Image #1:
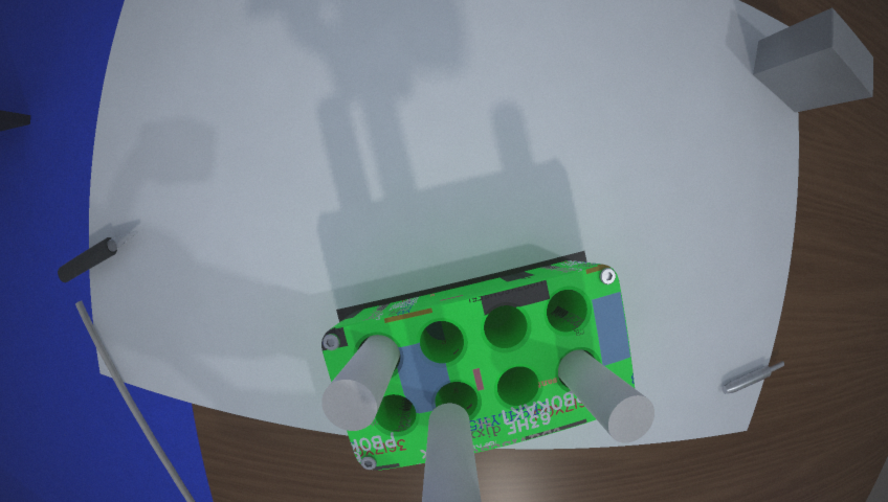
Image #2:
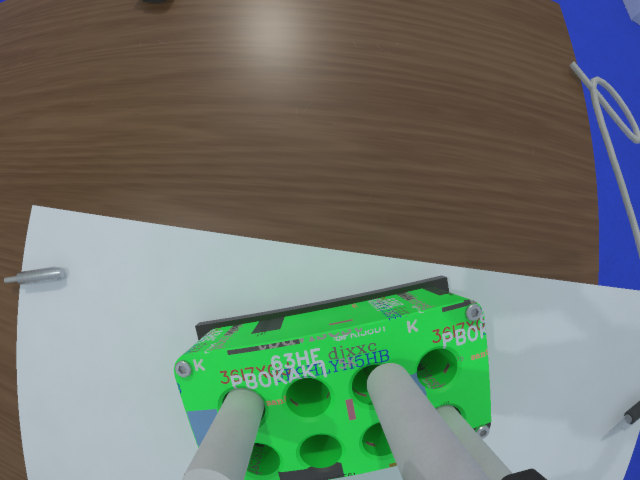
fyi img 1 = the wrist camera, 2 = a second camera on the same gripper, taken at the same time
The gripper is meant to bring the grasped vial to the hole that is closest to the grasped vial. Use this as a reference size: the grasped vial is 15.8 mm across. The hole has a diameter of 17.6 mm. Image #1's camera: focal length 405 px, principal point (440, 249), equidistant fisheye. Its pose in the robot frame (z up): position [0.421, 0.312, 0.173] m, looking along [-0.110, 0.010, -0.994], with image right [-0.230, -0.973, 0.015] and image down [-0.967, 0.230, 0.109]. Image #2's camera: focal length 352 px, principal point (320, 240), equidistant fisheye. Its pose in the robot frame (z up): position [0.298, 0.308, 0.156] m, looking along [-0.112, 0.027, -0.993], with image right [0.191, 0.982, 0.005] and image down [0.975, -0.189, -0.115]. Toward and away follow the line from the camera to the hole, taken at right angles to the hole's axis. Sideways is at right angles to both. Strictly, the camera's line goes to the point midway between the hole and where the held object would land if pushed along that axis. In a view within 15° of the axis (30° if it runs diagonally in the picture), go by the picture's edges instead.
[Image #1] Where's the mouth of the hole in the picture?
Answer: (456, 402)
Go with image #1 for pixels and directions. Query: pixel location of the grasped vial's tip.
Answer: (449, 420)
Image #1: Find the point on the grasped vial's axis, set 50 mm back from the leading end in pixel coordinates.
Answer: (451, 490)
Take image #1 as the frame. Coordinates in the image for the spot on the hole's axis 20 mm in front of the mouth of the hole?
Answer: (458, 422)
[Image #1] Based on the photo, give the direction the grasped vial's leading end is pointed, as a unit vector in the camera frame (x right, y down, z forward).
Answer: [0.01, -0.01, 1.00]
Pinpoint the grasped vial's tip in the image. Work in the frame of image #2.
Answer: (387, 382)
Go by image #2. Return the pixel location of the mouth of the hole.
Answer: (374, 386)
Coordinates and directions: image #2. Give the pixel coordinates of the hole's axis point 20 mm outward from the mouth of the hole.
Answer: (385, 409)
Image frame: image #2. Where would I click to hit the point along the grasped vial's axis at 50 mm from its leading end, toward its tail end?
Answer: (430, 457)
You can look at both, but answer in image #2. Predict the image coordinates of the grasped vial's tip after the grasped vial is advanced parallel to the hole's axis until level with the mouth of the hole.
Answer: (383, 375)
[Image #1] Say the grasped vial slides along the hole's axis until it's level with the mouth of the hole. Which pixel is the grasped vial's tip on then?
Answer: (448, 413)
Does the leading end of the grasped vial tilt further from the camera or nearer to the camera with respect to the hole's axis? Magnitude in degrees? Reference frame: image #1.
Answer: 0 degrees
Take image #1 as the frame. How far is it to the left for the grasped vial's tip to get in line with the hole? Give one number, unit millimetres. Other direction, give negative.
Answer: -3
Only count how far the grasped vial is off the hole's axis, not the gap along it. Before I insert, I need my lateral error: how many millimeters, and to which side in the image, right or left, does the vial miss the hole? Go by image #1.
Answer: 3 mm, left
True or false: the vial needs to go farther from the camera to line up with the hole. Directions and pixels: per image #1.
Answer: False
